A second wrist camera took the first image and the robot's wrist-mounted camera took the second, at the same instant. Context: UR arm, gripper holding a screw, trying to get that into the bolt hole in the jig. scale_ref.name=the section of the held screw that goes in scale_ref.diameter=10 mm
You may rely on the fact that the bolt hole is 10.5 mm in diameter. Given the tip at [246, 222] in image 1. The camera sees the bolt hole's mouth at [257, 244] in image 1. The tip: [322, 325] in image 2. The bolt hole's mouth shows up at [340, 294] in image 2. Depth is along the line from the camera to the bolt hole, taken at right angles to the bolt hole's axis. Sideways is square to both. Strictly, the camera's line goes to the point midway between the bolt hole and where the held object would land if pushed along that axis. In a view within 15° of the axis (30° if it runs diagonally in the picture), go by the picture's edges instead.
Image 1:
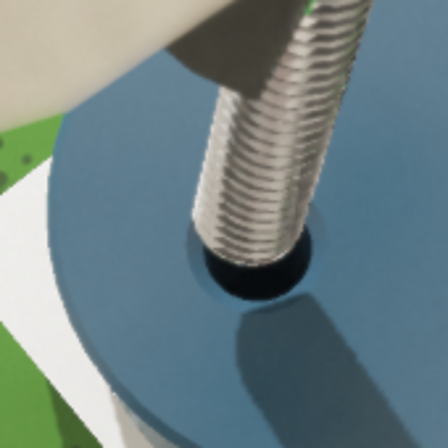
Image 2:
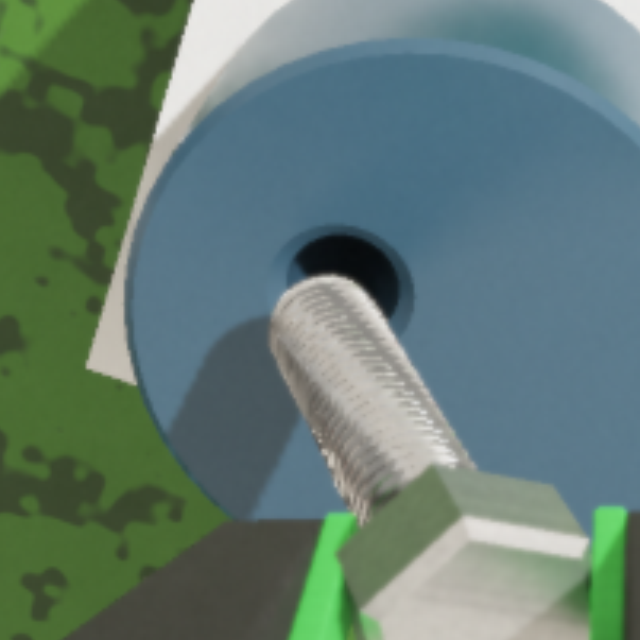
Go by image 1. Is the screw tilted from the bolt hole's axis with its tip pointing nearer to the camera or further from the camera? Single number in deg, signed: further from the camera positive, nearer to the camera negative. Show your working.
Tip at [246, 222]
20 mm back along its center line: [283, 86]
If it were straight, that would be at [238, 152]
The difference has a component of 66.6 px further from the camera
At about 12.05 px/mm, that's 66.6 / 12.05 = 5.5 mm
Its rear end leans asin(5.5 / 20) = 16° that way, so its tip points nearer to the camera
Answer: -16
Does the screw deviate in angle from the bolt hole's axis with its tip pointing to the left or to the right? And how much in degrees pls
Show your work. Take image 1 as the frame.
Tip at [246, 222]
20 mm back along its center line: [283, 86]
If it were straight, that would be at [238, 152]
The difference has a component of 52.3 px to the right
At about 12.65 px/mm, that's 52.3 / 12.65 = 4.1 mm
Its rear end leans asin(4.1 / 20) = 12° that way, so its tip points to the left
Answer: left, 12 degrees
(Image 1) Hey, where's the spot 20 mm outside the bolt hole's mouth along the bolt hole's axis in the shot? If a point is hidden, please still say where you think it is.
[250, 182]
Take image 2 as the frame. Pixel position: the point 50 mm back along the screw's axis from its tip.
[484, 625]
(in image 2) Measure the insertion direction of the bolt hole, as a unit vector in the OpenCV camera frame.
[0.03, -0.47, 0.88]
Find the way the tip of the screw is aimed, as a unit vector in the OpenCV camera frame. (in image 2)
[-0.32, -0.45, 0.84]
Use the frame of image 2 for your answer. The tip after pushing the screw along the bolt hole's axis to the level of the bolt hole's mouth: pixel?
[335, 288]
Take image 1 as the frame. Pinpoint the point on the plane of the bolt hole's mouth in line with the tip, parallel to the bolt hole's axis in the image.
[249, 245]
